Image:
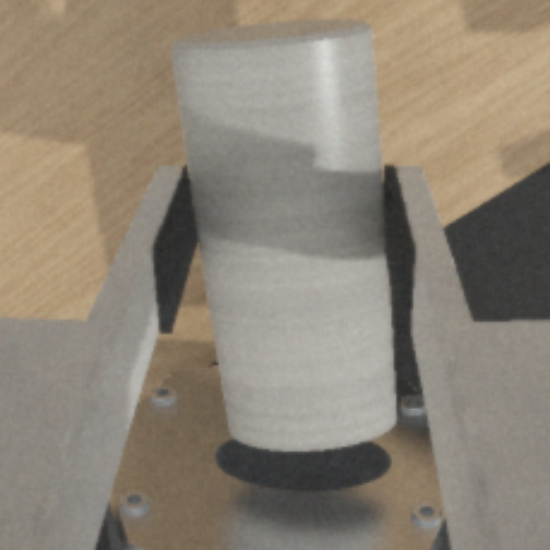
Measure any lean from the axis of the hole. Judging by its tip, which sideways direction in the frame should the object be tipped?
Left

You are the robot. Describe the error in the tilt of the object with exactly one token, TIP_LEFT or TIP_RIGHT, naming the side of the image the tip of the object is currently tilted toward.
TIP_RIGHT

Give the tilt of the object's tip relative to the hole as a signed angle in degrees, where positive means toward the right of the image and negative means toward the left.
+6.6°

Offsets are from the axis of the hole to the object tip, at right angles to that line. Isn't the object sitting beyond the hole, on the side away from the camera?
No

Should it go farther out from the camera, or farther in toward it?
Farther out from the camera, 3.2 mm.

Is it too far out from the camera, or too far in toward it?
Too far in toward the camera, 3.2 mm.

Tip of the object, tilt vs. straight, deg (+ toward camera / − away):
2.3°

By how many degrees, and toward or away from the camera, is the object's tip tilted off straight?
2.3 degrees, toward the camera.

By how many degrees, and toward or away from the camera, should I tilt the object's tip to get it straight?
2.3 degrees, away from the camera.

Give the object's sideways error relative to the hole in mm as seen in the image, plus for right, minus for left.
+2.0 mm

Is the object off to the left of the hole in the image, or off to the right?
It's off to the right.
